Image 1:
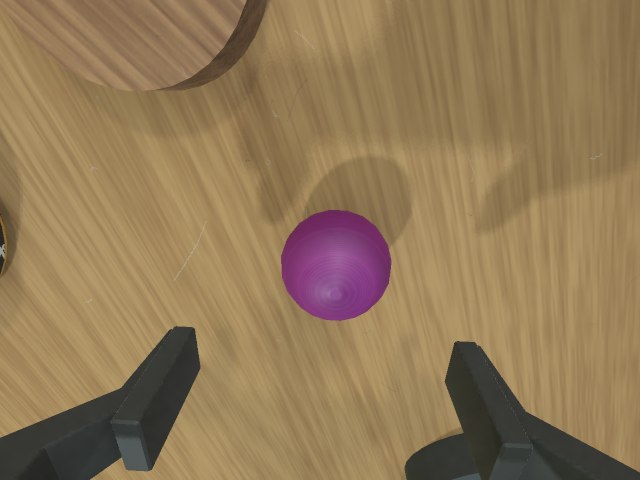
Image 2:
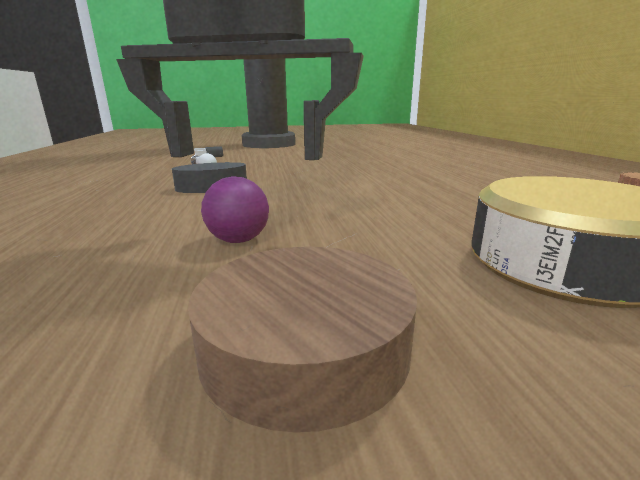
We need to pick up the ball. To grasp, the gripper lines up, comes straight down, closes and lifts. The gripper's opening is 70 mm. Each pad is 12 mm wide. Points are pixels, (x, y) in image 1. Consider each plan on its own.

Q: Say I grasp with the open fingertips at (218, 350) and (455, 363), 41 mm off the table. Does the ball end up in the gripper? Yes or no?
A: No

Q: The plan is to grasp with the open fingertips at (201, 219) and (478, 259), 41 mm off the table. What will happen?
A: The fingers miss it, and close on air.

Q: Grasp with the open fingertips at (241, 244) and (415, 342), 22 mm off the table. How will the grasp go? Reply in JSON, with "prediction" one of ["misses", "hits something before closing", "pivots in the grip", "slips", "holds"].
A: {"prediction": "holds"}
